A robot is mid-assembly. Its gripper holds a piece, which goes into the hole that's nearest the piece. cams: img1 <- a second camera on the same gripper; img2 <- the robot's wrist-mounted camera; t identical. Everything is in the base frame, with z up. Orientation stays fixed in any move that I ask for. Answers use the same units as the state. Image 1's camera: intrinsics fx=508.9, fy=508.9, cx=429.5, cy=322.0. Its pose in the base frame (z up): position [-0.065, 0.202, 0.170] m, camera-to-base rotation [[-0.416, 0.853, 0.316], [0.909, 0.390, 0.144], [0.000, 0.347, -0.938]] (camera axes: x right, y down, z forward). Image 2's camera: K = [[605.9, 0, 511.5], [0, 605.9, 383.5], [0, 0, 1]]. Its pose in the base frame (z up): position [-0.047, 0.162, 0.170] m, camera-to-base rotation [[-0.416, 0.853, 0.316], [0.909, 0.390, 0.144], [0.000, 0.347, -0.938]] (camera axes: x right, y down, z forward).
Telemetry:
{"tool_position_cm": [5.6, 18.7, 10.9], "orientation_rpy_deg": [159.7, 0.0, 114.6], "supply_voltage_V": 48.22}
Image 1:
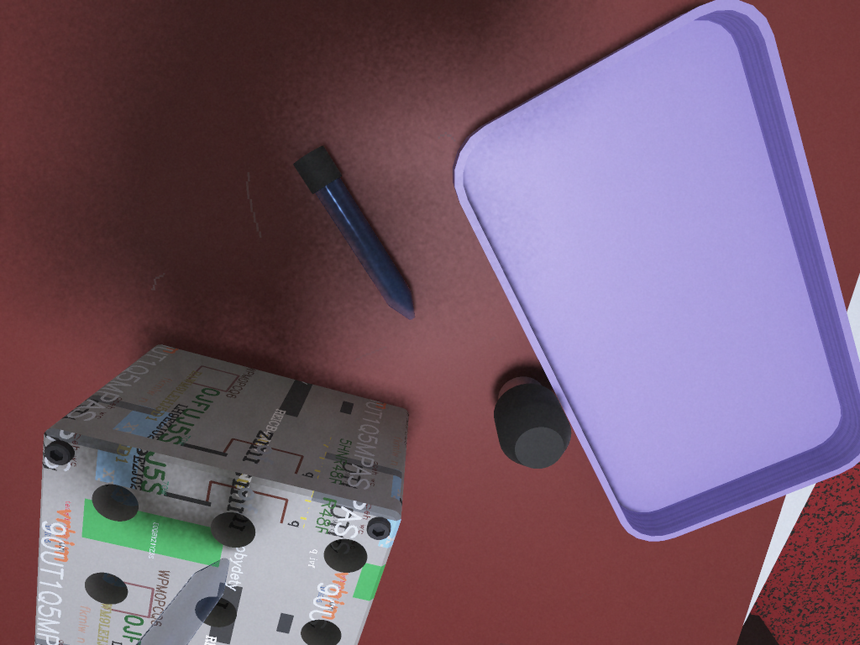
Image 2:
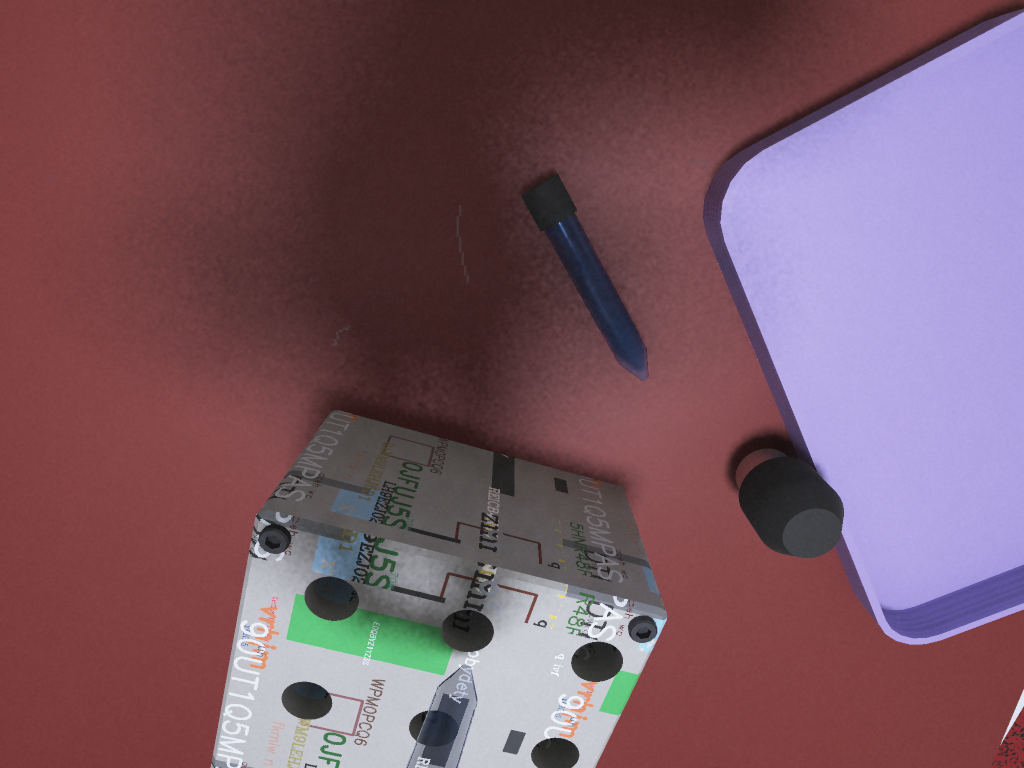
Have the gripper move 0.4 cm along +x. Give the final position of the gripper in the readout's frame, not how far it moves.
[6.0, 18.7, 10.9]

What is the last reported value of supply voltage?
48.22 V
